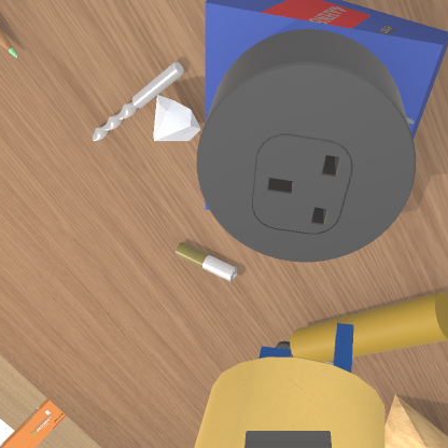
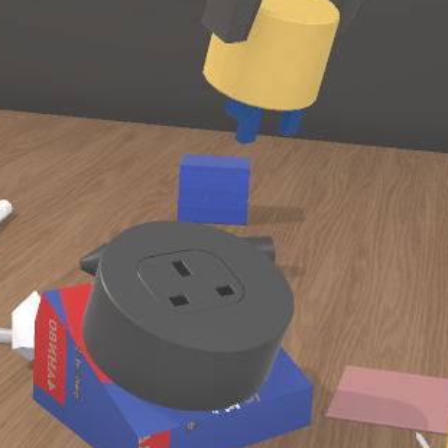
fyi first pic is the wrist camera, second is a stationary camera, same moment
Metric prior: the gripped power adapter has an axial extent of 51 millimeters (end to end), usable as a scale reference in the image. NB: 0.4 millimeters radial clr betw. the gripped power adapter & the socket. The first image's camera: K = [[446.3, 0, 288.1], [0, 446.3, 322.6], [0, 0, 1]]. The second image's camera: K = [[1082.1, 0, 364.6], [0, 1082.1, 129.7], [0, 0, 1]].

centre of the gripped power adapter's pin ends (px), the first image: (304, 354)
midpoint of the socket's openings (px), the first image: (300, 188)
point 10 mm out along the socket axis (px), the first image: (299, 204)
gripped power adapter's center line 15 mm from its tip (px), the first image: (297, 402)
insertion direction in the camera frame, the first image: [0.04, -0.75, 0.66]
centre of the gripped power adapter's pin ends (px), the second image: (248, 125)
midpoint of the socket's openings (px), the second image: (191, 280)
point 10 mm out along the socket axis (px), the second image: (197, 260)
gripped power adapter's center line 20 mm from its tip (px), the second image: (261, 76)
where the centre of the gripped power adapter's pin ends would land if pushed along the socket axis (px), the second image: (193, 285)
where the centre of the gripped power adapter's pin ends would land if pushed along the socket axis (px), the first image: (308, 191)
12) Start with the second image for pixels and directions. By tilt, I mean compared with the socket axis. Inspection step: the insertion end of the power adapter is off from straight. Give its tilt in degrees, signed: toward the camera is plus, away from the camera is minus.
4°
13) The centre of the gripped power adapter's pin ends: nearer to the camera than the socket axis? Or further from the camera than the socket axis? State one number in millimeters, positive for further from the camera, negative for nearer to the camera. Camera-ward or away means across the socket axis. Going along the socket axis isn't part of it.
-2.8
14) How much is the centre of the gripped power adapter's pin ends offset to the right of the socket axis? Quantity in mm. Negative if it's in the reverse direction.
1.6
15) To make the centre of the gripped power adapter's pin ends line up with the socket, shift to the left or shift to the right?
left
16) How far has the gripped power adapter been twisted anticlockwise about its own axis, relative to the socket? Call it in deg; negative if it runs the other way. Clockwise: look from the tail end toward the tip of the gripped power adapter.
8
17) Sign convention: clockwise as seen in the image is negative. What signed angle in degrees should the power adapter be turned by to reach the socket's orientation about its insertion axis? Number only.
-8
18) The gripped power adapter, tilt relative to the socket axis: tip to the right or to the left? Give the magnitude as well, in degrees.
4° right
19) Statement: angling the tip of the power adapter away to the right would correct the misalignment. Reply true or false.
false
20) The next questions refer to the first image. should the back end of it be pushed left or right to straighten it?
right
